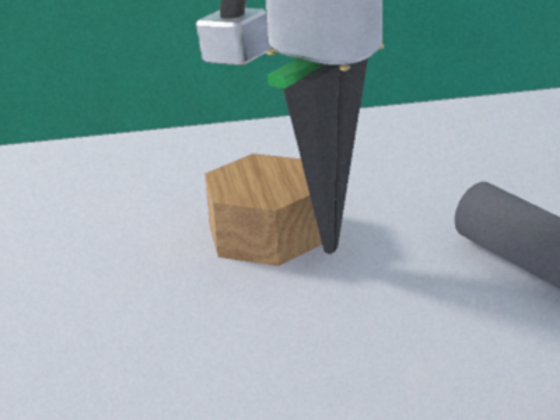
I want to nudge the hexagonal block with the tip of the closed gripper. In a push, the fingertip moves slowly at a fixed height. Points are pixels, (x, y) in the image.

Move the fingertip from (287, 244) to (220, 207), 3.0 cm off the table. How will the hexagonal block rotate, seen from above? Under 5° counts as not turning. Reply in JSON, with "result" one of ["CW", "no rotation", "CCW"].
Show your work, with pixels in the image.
In the image, it goes mostly left.
The center of mass is at (265, 207). Projected to the push's height, it's at (264, 190).
The push's line passes below the center of mass.
Pushing left, below the center of mass, turns it clockwise.
Answer: {"result": "CW"}
